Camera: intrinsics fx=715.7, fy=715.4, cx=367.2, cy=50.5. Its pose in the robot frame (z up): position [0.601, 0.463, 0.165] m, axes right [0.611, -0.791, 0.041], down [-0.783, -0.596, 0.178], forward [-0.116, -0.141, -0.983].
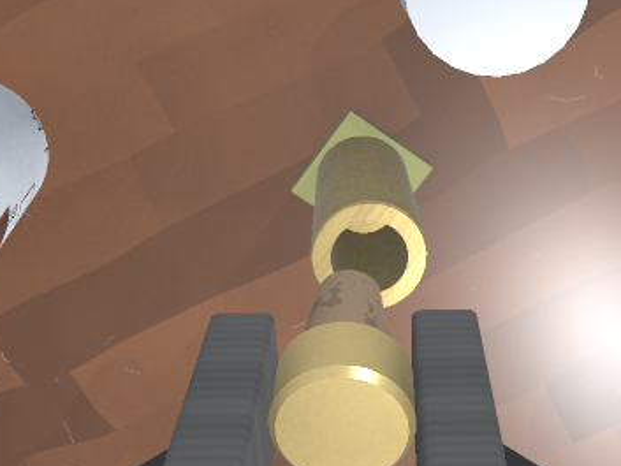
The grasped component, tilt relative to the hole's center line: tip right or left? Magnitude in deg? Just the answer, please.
right, 3 degrees
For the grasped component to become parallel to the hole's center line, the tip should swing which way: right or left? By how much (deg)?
left, 3 degrees
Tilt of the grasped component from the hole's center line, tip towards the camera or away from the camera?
towards
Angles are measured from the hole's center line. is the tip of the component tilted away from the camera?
no
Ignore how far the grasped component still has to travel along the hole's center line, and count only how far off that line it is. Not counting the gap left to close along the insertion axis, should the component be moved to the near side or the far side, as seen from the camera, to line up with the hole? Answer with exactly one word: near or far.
near
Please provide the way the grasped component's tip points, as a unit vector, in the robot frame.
[0.14, 0.05, -0.99]
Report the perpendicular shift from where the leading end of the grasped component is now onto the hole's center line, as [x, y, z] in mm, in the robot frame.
[3.3, -2.4, 0.0]
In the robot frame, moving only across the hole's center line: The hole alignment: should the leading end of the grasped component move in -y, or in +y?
-y
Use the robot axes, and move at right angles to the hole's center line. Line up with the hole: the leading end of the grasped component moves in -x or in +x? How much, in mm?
+x, 3.3 mm
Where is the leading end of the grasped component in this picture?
(349, 297)
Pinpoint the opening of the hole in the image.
(369, 257)
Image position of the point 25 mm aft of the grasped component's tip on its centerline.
(342, 418)
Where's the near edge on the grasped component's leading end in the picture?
(346, 269)
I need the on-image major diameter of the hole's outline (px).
78 px
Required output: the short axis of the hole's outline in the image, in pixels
72 px
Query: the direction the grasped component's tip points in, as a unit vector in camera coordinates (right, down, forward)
[0.01, -0.32, 0.95]
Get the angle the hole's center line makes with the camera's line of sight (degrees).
26 degrees
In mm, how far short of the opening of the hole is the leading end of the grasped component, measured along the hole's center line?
11.9 mm
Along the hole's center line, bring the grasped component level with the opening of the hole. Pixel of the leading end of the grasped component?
(348, 263)
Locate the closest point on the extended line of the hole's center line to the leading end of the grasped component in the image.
(372, 290)
